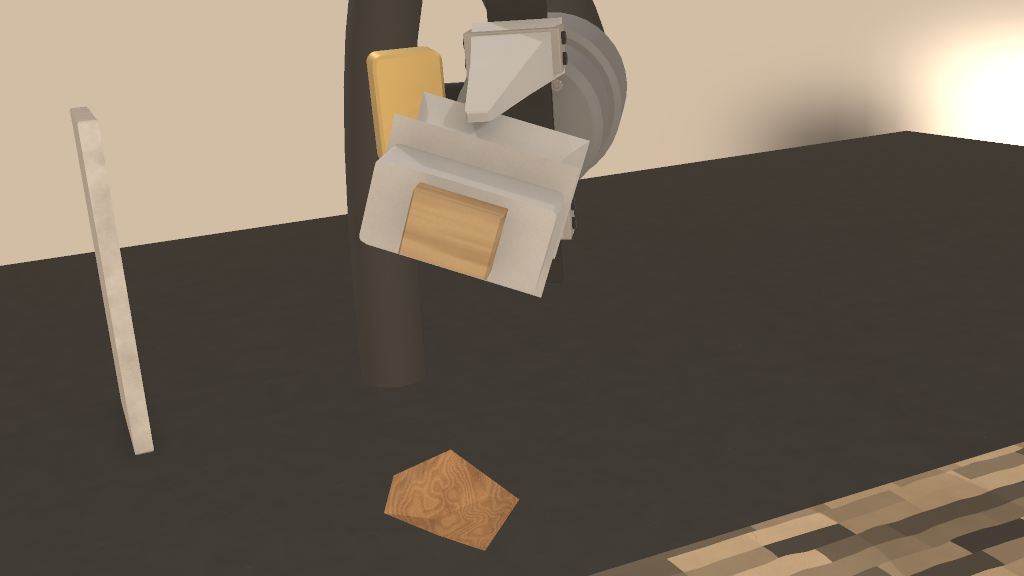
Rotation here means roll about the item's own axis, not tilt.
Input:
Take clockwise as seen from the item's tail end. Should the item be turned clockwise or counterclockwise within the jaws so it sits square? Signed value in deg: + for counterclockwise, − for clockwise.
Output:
-19.3
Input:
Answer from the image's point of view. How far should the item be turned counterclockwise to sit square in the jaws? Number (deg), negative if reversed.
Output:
19.3
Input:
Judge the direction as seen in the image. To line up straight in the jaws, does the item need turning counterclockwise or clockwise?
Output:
counterclockwise
